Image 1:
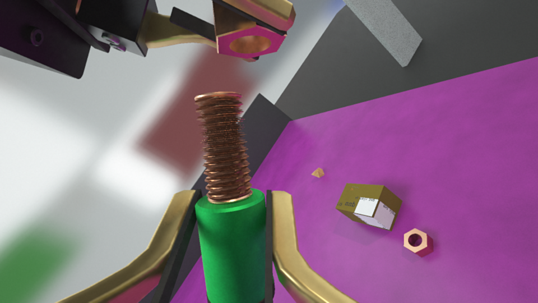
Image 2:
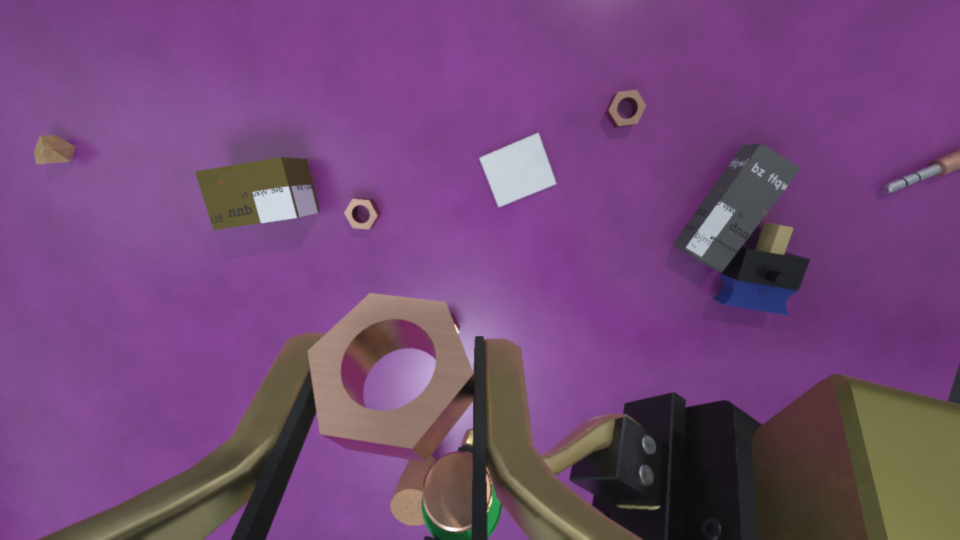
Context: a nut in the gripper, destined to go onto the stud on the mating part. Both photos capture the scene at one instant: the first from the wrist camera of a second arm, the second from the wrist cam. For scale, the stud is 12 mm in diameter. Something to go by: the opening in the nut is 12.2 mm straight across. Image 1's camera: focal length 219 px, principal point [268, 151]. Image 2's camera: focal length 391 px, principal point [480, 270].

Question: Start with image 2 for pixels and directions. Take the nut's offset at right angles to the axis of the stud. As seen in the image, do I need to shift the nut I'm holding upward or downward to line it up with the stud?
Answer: downward
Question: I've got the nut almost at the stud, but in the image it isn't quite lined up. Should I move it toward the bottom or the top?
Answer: bottom
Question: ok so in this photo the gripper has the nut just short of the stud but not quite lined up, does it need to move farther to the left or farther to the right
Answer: farther to the right
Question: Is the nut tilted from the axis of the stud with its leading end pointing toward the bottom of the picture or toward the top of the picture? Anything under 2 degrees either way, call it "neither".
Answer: neither
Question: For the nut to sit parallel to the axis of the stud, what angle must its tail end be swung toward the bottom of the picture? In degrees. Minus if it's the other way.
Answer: 0
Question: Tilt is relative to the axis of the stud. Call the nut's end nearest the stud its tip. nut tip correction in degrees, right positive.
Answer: -2
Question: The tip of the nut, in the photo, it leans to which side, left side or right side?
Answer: right
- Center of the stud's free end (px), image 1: [218, 95]
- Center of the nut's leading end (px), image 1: [250, 45]
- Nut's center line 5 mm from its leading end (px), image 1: [248, 27]
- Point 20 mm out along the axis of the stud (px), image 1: [208, 10]
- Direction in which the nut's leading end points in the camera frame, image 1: [0.11, 0.99, 0.07]
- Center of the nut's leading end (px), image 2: [404, 386]
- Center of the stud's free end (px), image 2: [457, 489]
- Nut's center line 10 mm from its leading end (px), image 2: [388, 362]
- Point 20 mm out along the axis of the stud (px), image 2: [450, 474]
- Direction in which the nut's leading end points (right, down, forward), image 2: [0.04, 0.56, 0.83]
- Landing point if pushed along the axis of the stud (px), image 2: [417, 412]
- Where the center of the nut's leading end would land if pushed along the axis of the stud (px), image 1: [255, 98]
